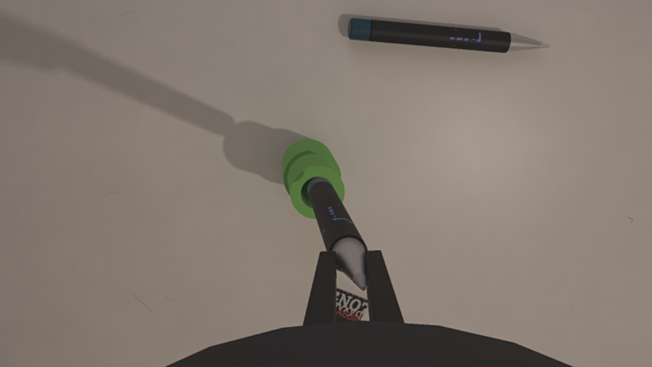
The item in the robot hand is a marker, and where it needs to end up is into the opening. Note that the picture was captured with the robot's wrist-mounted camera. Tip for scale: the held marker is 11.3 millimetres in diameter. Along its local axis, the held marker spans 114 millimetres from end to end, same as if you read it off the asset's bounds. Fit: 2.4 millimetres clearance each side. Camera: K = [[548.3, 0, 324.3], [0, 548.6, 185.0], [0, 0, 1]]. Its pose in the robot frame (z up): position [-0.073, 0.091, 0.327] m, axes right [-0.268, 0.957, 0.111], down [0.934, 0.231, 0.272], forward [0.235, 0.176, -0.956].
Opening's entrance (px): [317, 193]
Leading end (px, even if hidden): [320, 189]
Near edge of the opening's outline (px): [312, 177]
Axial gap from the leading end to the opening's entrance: 18 mm
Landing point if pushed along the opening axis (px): [316, 178]
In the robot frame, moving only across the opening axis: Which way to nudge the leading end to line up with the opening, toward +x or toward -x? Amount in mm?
+x, 7 mm
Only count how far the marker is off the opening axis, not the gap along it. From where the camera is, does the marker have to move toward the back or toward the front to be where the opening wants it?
back
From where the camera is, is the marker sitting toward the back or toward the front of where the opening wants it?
front
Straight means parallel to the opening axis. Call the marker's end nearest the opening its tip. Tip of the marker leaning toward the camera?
No
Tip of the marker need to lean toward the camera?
Yes
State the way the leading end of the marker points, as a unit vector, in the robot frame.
[0.07, 0.03, -1.00]
